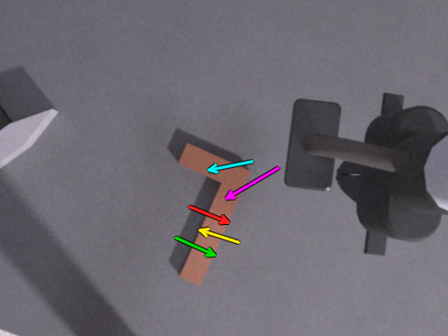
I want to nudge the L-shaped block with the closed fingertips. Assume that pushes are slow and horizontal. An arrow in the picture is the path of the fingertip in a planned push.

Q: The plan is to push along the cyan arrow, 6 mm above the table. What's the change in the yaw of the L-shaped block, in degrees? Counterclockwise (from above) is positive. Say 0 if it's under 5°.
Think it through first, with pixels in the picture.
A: The push goes from (252, 161) to (209, 170).
In the picture, it goes mostly left.
The center of mass is at (212, 207).
The push's line passes above the center of mass.
Pushing left, above the center of mass, turns it counterclockwise.
Answer: 16
